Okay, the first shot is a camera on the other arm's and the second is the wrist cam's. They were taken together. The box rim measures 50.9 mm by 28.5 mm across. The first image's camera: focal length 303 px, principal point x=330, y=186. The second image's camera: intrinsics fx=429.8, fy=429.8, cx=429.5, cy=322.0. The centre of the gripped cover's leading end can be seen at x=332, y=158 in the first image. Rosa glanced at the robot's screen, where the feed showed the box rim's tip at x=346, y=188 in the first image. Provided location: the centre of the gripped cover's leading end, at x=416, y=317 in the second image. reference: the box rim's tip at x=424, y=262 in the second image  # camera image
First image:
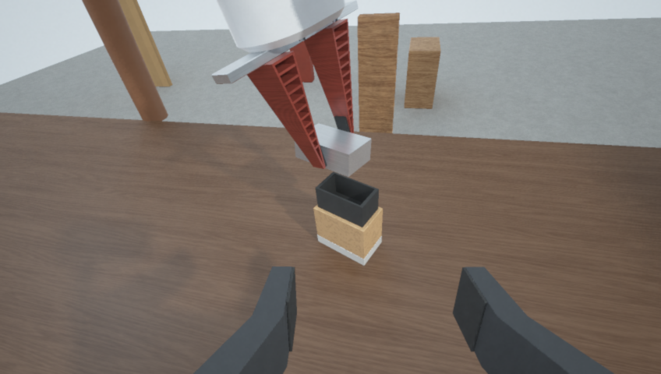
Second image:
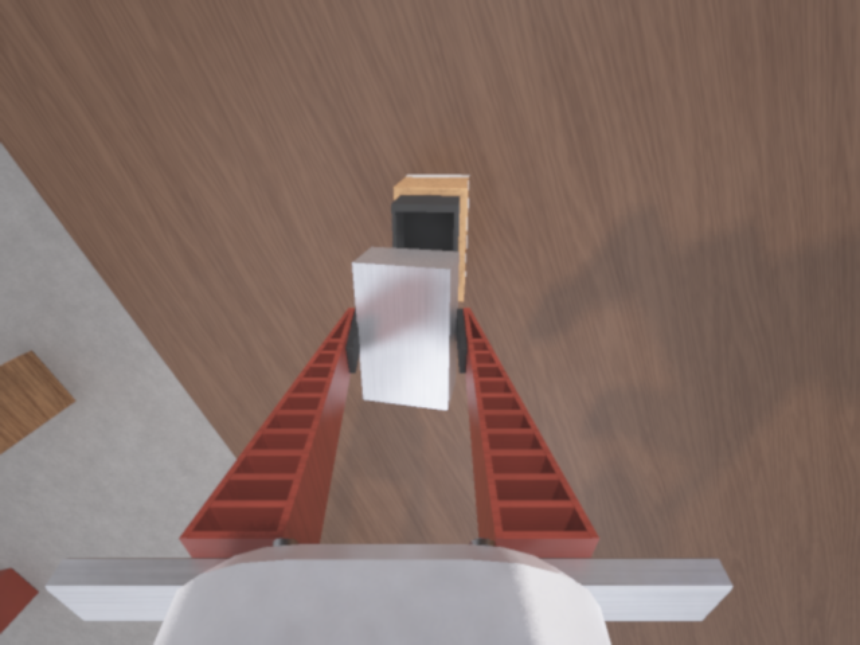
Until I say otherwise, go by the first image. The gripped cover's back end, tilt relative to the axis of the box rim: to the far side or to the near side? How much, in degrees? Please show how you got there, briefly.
Leading end at x=332, y=158
20 mm back along its center line: x=332, y=137
If it were straight, that would be at x=330, y=139
The difference has a component of 1.2 px to the far side
At about 0.62 px/mm, that's 1.2 / 0.62 = 1.9 mm
Its back end leans asin(1.9 / 20) = 5° that way, so its leading end points to the near side
Answer: 5 deg to the far side

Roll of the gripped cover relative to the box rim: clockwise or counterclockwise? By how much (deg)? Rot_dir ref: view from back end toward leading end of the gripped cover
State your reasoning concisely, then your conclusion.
Across its leading end, its midline runs from x=307, y=150 to x=359, y=168
Matched to the box rim, that would run from x=307, y=150 to x=359, y=168
So it's rolled about 0°
Answer: 0 deg

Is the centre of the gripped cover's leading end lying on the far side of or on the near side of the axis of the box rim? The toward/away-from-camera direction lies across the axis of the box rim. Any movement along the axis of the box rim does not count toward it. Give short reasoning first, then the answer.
The first image: leading end at x=332, y=158, box rim at x=346, y=188
The second image: leading end at x=416, y=317, box rim at x=424, y=262
Let g be the gap along the axis, d the offset away from the first image's camera, and s the offset to the right in the first image
s ≈ -10.7 mm
In the first image it looks 26.7 mm out along the axis: 0.76 g + 0.65 d + 0.02 s = 26.7
In the second image it looks 3.9 mm across the axis (right is positive): -0.56 d - 0.83 s = 3.9
Solving: g = 27.8 mm, d = 8.9 mm
Answer: far side
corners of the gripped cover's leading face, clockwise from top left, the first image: x=295, y=157, x=319, y=143, x=370, y=160, x=348, y=177
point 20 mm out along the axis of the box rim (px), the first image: x=345, y=170
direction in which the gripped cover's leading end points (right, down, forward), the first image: [0.01, 0.82, 0.57]
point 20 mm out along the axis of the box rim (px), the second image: x=419, y=278
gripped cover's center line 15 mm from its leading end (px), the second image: x=406, y=334
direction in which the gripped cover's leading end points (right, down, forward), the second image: [0.21, -0.43, 0.88]
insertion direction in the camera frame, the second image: [0.10, -0.43, 0.90]
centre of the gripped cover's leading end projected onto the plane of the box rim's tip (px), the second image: x=423, y=292
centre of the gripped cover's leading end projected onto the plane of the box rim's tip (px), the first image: x=334, y=183
